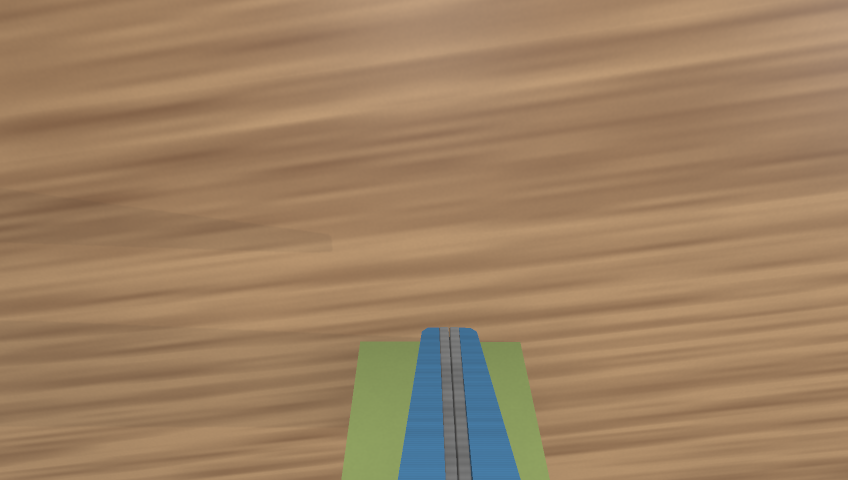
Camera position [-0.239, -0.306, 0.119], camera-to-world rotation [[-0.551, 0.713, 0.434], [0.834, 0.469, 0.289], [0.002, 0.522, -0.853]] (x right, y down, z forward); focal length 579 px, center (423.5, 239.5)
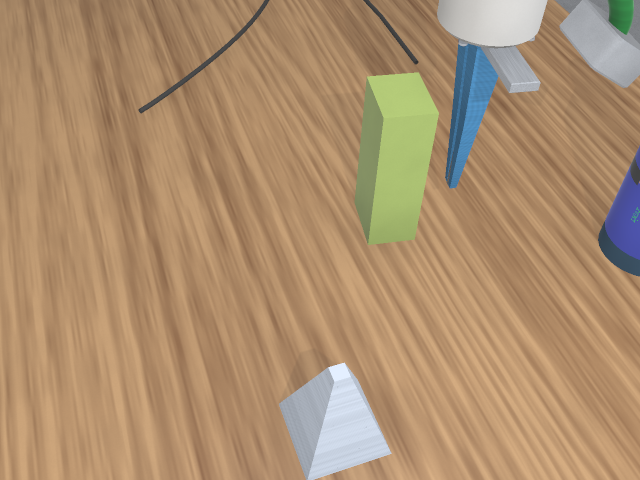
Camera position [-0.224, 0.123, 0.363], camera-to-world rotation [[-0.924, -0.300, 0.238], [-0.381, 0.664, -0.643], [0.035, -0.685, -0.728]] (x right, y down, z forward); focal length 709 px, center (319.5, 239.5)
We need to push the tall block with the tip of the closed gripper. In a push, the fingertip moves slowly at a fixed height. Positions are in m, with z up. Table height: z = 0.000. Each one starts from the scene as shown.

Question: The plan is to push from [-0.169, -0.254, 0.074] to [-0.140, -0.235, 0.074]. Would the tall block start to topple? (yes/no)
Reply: yes

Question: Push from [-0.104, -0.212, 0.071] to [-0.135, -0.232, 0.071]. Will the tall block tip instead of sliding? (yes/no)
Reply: yes
